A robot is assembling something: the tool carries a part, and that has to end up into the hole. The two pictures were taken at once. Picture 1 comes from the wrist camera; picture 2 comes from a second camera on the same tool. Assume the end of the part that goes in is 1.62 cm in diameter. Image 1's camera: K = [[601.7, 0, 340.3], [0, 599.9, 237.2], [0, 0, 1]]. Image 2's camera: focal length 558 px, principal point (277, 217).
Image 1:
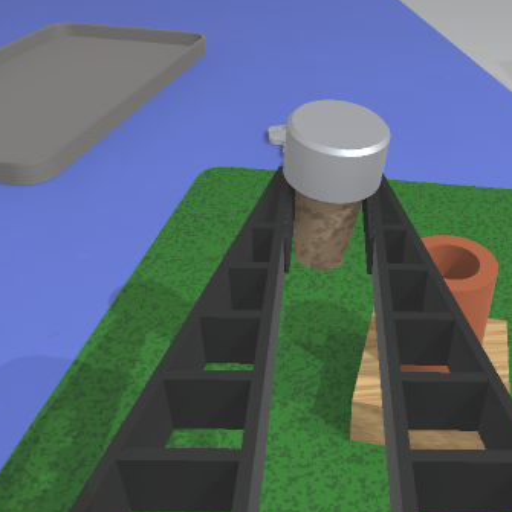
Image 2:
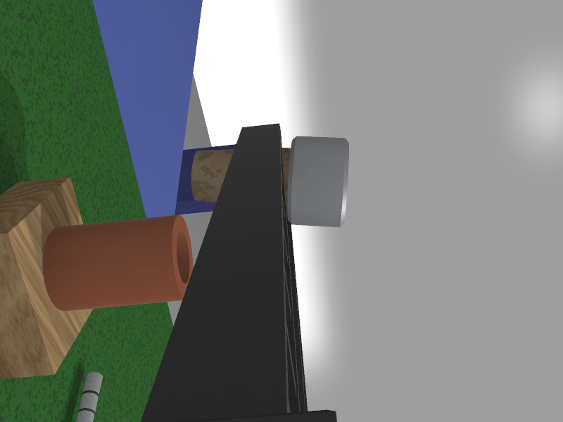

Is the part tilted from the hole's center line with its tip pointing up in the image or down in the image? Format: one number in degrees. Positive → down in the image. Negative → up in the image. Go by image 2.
-8.9
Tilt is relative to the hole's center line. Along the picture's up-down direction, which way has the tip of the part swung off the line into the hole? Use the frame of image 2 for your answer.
Upward
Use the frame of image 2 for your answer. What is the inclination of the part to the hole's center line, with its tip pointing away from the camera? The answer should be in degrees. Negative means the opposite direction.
+1.6
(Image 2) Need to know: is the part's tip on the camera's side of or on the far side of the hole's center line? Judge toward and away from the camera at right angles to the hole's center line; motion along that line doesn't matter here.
camera's side
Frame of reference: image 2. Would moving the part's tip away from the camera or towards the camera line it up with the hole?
away
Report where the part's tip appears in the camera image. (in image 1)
(319, 253)
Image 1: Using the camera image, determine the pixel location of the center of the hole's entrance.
(450, 261)
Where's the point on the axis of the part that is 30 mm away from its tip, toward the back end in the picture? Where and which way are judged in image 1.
(334, 155)
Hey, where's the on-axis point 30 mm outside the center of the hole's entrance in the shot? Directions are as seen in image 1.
(464, 170)
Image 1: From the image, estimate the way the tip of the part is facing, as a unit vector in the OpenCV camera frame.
[-0.14, 0.75, 0.65]
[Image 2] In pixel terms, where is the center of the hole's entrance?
(183, 257)
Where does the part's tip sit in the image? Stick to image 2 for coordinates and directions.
(197, 175)
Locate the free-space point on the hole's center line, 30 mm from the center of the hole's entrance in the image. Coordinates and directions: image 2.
(276, 248)
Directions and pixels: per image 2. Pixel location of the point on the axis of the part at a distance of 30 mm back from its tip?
(313, 181)
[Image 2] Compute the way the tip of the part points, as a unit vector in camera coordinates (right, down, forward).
[-0.99, -0.06, 0.08]
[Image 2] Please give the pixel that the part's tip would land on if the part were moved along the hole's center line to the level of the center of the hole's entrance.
(145, 180)
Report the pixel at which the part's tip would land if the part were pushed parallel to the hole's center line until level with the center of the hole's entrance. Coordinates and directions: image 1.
(319, 293)
